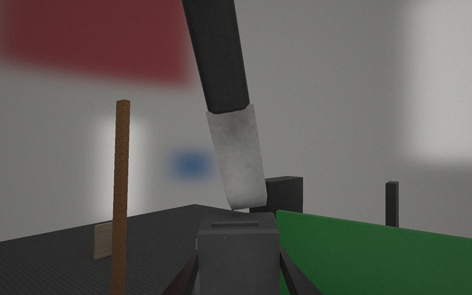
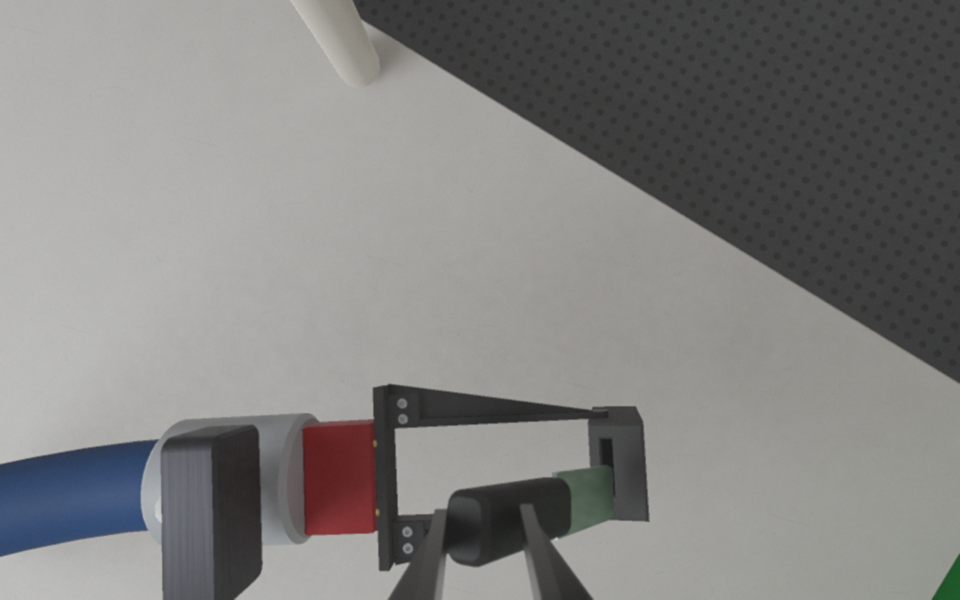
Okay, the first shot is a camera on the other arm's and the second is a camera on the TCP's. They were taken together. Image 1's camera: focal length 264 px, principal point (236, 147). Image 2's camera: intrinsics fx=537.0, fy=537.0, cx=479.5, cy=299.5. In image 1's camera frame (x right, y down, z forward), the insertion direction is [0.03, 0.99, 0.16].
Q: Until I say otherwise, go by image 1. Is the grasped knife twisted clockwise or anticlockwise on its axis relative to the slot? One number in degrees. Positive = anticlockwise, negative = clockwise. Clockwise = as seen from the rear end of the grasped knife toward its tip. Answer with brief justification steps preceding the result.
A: Across its tip, its midline runs from (232, 209) to (266, 205)
Matched to the slot, that would run from (232, 209) to (266, 205)
So it's rolled about 0°
=> 0
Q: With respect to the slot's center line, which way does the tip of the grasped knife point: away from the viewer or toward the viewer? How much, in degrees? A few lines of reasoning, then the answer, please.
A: If it were straight, the grasped knife would be seen about 68° from end-on
It's seen about 49° from end-on
Its rear end leans 68 - 49 = 19° toward the viewer, so its tip points away from the viewer
=> away, 19°
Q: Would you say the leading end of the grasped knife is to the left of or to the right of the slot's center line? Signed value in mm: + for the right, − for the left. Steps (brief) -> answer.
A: Tip at (249, 207), slot at (234, 224)
Gap along the axis ≈ 9.4 mm
Pushed straight in, it lands at (249, 222)
Its miss has a component of 14.9 px to the right
Scale that way ≈ 1.7 px/mm
Offset = 14.9 / 1.7 = 8.8 mm
=> +8.8
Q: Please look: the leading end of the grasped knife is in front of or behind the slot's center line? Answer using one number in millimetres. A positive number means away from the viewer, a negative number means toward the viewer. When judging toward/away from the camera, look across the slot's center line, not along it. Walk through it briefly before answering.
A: Tip at (249, 207), slot at (234, 224)
Gap along the axis ≈ 9.4 mm
Pushed straight in, it lands at (249, 222)
Its miss has a component of 1.1 px away from the viewer
Scale that way ≈ 0.75 px/mm
Offset = 1.1 / 0.75 = 1.5 mm
=> +1.5
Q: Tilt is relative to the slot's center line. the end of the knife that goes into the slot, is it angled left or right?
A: right
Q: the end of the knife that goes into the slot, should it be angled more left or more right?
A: left
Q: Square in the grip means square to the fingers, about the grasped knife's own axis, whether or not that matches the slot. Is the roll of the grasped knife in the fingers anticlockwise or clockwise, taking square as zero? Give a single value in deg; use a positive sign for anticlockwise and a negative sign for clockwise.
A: -5
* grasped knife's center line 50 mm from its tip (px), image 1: (233, 130)
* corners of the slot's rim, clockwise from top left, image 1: (212, 222), (257, 221), (257, 225), (211, 226)
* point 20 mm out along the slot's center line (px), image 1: (233, 191)
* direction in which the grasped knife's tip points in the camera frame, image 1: [0.17, 0.87, 0.47]
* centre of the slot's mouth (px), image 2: (607, 467)
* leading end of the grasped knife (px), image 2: (612, 491)
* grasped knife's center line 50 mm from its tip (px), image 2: (568, 502)
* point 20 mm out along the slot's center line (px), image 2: (607, 476)
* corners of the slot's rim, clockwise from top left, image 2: (600, 438), (612, 438), (615, 496), (603, 495)
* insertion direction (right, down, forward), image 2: [0.23, 0.09, 0.97]
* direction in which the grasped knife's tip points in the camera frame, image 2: [0.54, 0.20, 0.82]
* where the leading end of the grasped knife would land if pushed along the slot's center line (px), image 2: (612, 486)
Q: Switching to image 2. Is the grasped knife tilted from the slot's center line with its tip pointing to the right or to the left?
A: right
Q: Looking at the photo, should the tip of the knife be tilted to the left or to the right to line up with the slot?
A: To the left.
